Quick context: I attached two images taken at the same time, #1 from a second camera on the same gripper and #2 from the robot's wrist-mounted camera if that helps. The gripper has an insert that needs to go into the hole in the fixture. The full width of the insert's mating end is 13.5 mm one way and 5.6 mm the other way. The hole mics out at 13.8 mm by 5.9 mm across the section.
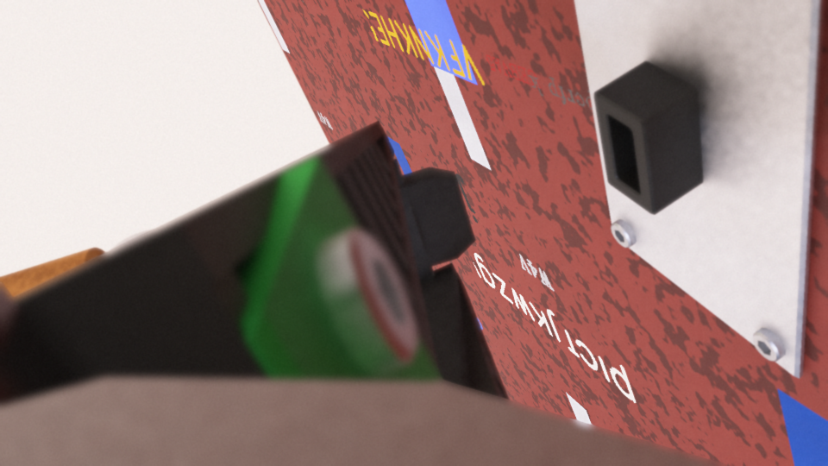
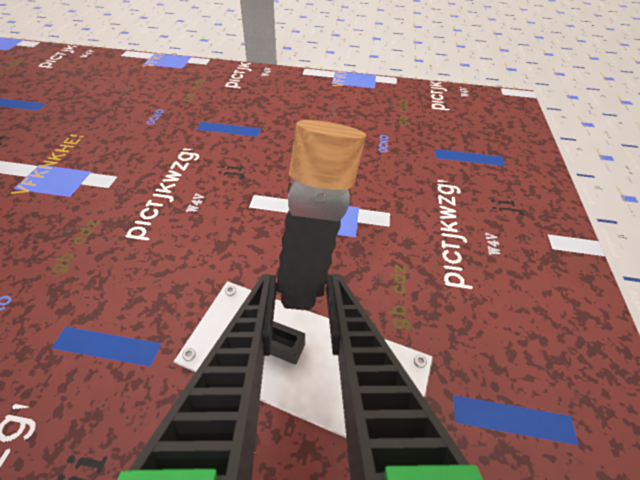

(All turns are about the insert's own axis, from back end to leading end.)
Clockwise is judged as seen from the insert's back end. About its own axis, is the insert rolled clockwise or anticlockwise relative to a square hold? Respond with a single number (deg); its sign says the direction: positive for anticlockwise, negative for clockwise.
1
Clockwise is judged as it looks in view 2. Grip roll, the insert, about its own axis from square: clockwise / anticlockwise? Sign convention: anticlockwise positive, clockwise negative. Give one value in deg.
1
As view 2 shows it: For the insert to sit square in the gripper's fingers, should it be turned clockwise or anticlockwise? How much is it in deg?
Clockwise, 1 degree
